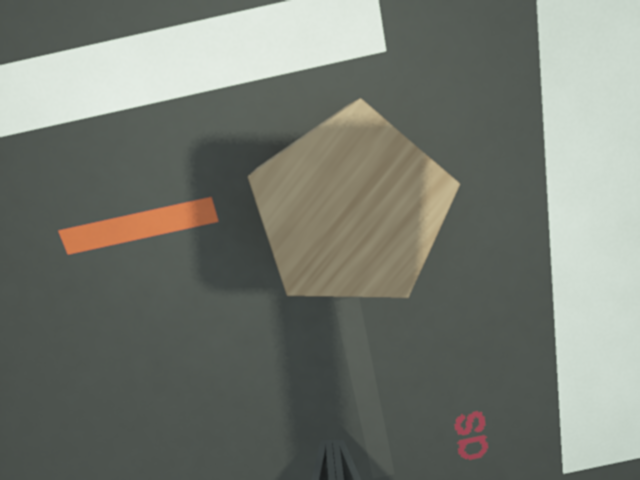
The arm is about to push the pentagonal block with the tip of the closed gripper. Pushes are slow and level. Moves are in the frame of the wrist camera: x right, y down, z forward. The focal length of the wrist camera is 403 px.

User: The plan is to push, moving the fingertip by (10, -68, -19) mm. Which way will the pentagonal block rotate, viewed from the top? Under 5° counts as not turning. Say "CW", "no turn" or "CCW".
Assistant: CCW

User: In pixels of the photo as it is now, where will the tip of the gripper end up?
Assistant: (373, 218)

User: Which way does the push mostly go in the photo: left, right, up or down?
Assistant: up
